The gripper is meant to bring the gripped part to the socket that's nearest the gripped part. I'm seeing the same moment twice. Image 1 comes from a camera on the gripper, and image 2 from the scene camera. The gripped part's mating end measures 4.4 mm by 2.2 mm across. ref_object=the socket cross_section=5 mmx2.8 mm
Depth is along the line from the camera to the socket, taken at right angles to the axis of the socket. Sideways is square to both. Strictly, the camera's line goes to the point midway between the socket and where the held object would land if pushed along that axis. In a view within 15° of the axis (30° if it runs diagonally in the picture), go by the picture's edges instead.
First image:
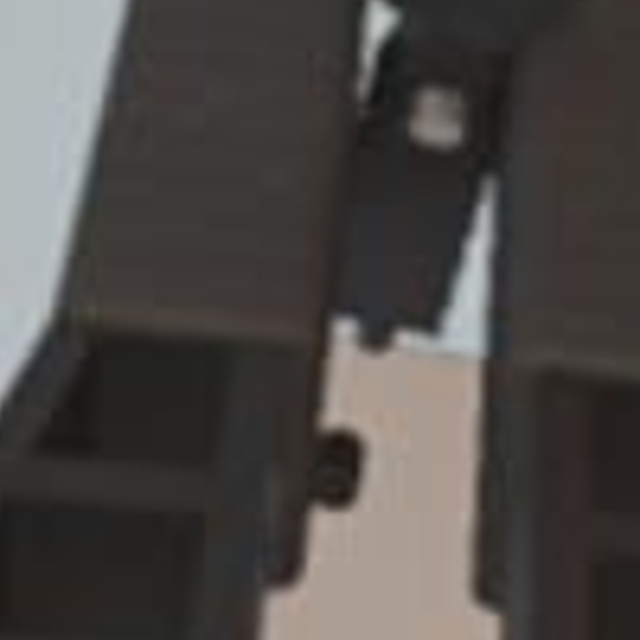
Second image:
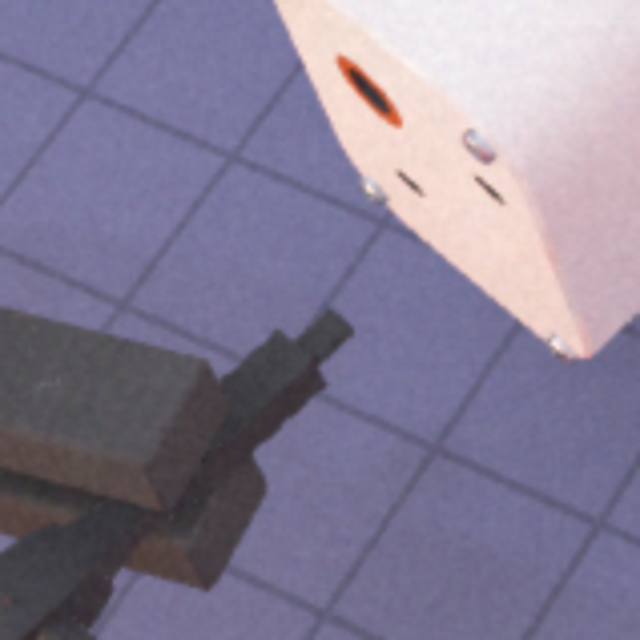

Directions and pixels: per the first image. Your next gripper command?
It's lined up and straight, so push it straight in.
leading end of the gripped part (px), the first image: [377, 317]
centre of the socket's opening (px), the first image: [337, 469]
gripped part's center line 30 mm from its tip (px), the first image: [455, 28]
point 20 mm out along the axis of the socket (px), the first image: [375, 326]
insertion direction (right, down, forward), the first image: [-0.14, 0.54, 0.83]
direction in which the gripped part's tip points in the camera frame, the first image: [-0.15, 0.53, 0.83]
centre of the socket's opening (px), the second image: [488, 189]
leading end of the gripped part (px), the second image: [342, 320]
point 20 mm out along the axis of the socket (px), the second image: [356, 310]
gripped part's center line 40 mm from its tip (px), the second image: [59, 579]
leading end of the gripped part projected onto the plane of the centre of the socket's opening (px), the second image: [487, 188]
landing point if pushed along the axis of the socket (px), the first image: [337, 474]

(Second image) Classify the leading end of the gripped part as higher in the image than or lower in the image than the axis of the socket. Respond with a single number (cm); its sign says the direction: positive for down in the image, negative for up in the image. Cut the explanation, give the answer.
-0.02

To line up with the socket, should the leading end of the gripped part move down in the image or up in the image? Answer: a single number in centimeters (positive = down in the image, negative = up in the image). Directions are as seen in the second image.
0.02
